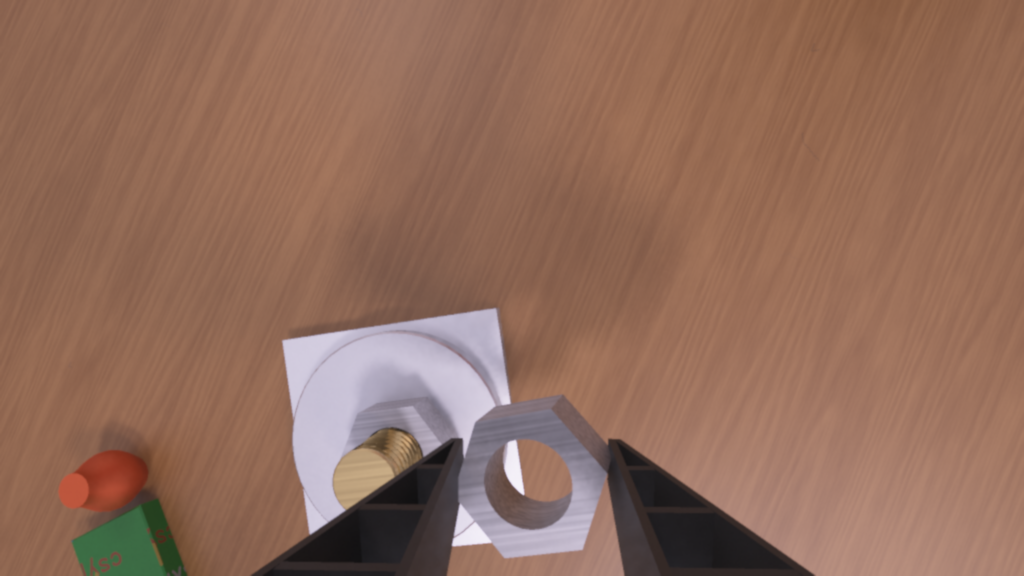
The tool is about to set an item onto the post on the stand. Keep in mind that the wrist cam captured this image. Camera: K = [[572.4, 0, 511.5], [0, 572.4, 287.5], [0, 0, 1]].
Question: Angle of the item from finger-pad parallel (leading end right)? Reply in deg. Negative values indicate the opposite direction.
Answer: 12

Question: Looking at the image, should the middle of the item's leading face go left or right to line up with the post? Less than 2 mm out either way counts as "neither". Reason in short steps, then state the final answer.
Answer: Leading end at [542, 461], post at [364, 483]
Gap along the axis ≈ 5.2 mm
Pushed straight on, it lands at [543, 455]
Its miss has a component of 179.6 px right
Scale that way ≈ 3.59 px/mm
Offset = 179.6 / 3.59 = 50.0 mm
Answer: Left

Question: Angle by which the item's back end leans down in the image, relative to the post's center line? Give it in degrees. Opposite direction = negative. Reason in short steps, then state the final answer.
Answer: Leading end at [542, 461]
10 mm back along its center line: [533, 474]
If it were straight, that would be at [538, 473]
The difference has a component of 1.0 px down in the image
At about 4.17 px/mm, that's 1.0 / 4.17 = 0.2 mm
Its back end leans asin(0.2 / 10) = 1° that way, so its leading end points up in the image
Answer: 1

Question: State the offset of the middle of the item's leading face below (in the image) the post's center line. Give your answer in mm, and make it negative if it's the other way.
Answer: -9.8

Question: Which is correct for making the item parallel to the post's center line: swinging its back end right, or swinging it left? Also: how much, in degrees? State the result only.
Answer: Right, 7°

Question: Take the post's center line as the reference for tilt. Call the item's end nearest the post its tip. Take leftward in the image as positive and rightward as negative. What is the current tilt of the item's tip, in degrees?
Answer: -7°
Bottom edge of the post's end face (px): [364, 516]
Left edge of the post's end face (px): [333, 482]
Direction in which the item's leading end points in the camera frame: [0.25, -0.02, 0.97]
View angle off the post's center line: 28°
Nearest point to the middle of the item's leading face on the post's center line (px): [356, 490]
